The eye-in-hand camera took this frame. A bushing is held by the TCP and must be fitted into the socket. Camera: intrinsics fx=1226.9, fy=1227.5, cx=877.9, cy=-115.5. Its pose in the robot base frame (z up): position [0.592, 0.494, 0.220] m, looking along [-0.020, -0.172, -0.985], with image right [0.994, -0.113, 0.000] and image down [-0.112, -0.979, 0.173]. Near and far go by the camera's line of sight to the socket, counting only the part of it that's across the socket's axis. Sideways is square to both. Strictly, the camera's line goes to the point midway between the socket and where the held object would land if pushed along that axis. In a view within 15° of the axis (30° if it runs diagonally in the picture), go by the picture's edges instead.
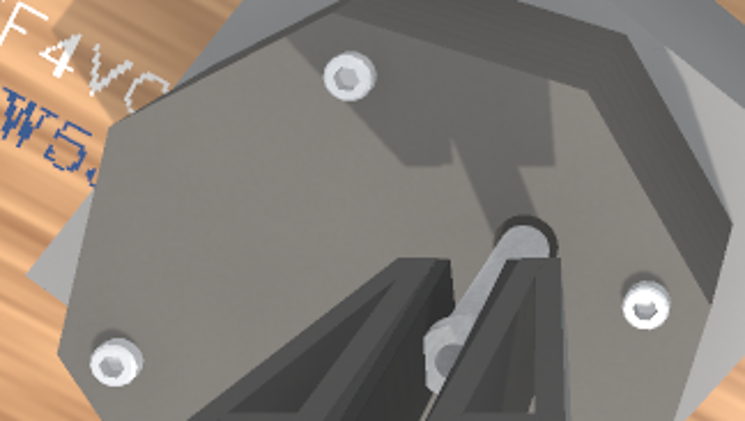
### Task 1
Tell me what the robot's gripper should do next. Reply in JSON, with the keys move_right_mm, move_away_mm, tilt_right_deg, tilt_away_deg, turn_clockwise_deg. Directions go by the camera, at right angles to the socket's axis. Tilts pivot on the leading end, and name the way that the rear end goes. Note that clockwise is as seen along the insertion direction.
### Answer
{"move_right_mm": -0.1, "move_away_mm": -0.4, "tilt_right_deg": 0, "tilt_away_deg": 0, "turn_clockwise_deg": 0}
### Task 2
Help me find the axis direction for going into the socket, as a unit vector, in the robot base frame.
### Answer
[0.00, 0.00, -1.00]
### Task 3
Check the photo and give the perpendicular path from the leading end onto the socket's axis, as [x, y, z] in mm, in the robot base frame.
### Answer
[0.2, 0.3, 0.0]
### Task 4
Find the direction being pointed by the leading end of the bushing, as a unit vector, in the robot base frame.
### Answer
[0.00, 0.00, -1.00]
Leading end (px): (524, 248)
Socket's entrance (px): (525, 245)
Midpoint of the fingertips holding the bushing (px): (483, 300)
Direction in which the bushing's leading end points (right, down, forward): [0.00, -0.17, 0.99]
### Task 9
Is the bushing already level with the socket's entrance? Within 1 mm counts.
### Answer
Yes
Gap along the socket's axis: 0 mm
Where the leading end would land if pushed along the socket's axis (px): (524, 248)
